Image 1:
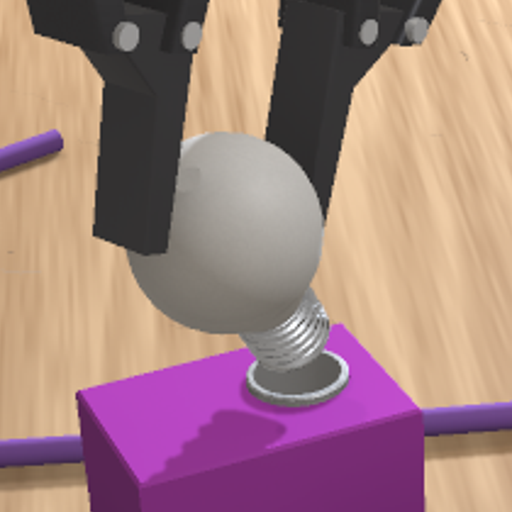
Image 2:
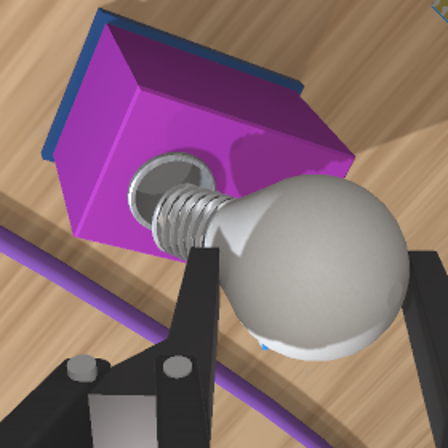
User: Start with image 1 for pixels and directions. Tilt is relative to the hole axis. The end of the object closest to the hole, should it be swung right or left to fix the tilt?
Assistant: It should be swung left.

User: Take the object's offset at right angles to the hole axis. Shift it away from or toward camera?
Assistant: Toward

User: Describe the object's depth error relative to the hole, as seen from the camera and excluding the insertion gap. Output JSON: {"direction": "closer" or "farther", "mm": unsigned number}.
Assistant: {"direction": "farther", "mm": 1.8}

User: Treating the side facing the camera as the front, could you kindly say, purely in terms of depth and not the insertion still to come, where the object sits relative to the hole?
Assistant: Behind it

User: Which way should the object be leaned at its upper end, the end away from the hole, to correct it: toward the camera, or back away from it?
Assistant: Back away from it

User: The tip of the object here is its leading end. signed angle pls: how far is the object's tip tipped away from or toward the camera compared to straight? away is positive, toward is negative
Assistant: +29°

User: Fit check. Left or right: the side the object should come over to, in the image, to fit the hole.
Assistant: Right
